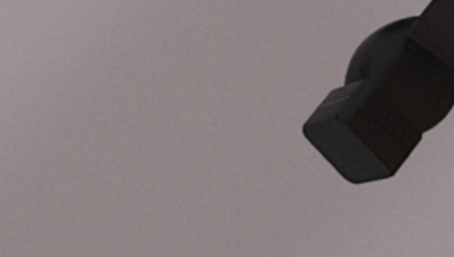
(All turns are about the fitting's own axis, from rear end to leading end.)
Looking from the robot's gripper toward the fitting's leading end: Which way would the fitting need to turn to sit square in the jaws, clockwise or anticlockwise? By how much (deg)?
20° clockwise
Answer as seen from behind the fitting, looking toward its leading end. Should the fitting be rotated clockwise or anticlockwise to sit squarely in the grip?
Clockwise
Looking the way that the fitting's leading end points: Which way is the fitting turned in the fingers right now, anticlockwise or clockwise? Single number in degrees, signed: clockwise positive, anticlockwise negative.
-20
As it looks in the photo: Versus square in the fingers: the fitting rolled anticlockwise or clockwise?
Clockwise
